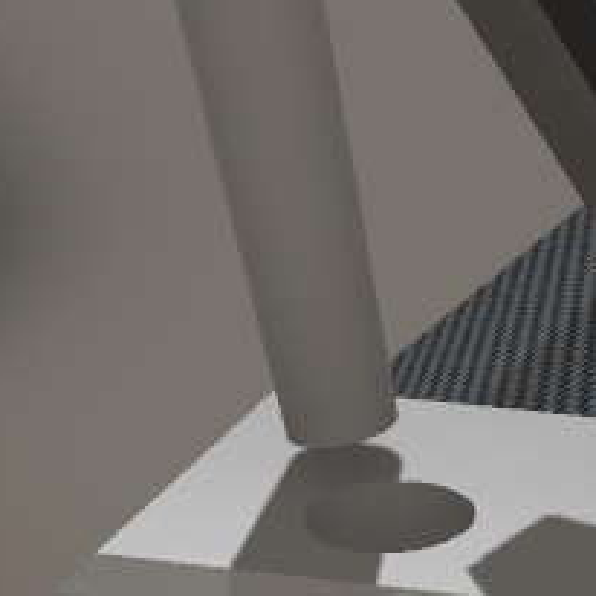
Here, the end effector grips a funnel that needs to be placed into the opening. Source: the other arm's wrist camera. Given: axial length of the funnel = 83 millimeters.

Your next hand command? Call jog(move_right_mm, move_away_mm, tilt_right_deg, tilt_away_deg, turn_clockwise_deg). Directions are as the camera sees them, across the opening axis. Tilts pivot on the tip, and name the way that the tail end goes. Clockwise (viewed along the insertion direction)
jog(2.9, -10.6, 8, -2, 0)
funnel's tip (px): [342, 425]
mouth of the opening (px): [390, 515]
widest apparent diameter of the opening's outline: 172 px
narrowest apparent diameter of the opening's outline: 71 px
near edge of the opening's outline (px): [393, 552]
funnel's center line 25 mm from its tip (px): [267, 79]
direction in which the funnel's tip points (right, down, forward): [0.11, 0.90, 0.42]
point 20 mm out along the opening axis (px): [375, 230]
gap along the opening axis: 2.4 mm
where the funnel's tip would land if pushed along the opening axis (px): [344, 455]
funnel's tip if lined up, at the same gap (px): [389, 483]
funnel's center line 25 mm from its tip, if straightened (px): [320, 77]
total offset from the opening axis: 11.0 mm
